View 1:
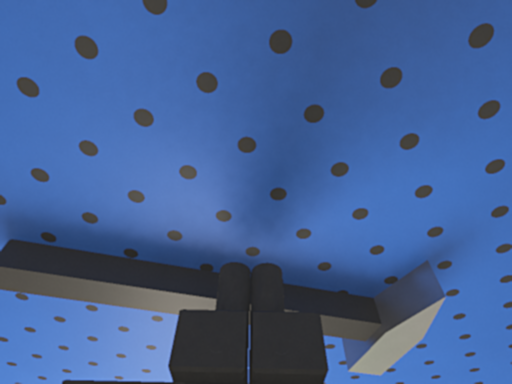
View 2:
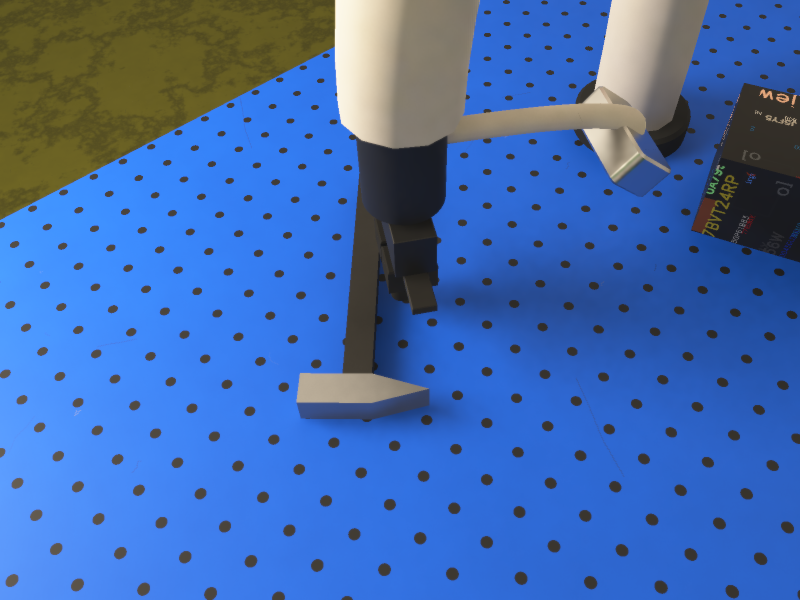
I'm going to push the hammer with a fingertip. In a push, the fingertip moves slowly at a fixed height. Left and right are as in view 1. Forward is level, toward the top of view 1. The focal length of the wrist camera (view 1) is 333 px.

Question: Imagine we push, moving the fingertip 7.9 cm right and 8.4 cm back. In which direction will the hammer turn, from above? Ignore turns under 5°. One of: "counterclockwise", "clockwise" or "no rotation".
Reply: counterclockwise
